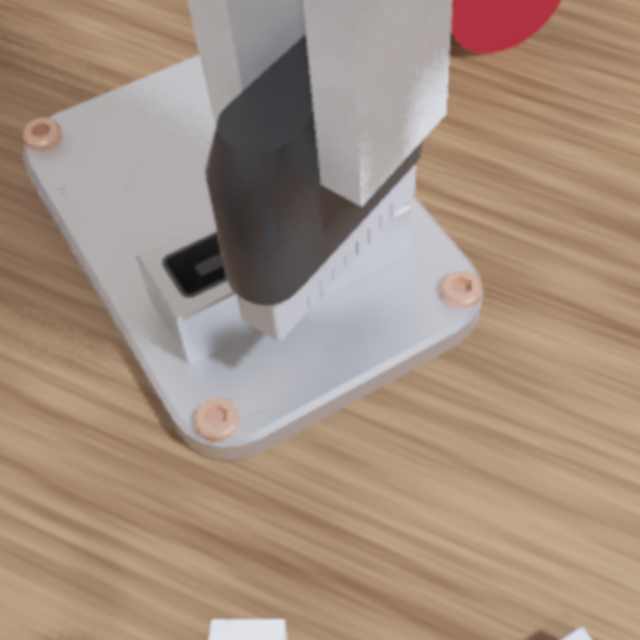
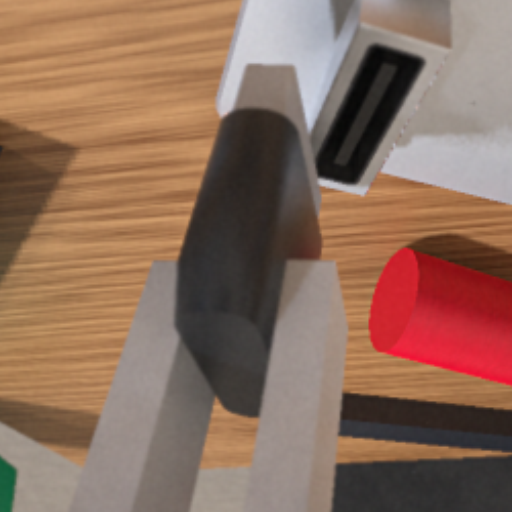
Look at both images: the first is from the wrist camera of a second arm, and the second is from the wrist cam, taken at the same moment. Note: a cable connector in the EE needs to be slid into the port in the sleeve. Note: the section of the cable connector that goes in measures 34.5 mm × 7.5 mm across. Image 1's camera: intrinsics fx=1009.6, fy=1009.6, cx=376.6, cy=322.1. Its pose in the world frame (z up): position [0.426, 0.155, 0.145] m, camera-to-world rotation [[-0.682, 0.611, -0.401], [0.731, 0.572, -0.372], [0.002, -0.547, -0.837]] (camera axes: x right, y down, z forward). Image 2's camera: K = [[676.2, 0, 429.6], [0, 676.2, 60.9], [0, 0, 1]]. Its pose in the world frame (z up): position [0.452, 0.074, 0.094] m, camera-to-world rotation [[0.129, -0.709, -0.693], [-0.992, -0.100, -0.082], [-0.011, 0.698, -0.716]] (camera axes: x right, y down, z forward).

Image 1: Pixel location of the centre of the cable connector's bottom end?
[331, 252]

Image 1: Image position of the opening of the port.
[275, 230]

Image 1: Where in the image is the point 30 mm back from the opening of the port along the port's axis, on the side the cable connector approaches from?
[257, 90]

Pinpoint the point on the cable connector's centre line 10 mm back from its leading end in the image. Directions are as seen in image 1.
[328, 209]

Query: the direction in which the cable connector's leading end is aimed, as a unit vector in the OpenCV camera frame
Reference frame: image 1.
[0.00, 0.55, 0.84]

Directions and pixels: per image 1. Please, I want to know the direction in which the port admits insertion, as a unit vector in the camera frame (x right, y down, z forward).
[0.00, 0.55, 0.84]

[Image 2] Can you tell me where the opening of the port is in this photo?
[362, 122]

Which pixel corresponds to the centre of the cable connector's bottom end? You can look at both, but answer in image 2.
[287, 138]

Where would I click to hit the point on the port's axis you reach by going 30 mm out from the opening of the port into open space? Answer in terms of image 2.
[344, 288]

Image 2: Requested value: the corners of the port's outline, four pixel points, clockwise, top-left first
[373, 44], [423, 59], [354, 184], [311, 174]

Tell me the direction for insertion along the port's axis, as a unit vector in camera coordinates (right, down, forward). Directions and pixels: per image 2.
[0.01, -0.70, 0.72]

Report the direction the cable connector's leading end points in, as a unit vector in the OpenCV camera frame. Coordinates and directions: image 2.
[0.01, -0.70, 0.72]

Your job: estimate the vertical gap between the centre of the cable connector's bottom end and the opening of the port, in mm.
4.3

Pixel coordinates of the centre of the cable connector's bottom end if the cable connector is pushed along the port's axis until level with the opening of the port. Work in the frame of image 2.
[291, 118]

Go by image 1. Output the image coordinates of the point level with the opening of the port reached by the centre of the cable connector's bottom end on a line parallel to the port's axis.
[332, 269]

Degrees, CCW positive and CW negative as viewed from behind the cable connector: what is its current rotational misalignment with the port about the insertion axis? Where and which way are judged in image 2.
22°

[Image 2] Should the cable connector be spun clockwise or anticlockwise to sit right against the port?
clockwise

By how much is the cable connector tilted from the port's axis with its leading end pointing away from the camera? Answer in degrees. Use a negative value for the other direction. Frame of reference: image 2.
0

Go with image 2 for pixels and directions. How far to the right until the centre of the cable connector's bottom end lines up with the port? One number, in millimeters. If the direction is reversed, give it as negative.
11.8

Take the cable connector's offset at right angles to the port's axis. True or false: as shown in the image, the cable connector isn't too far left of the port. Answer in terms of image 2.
False

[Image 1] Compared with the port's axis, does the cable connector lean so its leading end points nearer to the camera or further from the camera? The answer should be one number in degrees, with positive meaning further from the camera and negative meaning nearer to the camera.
0
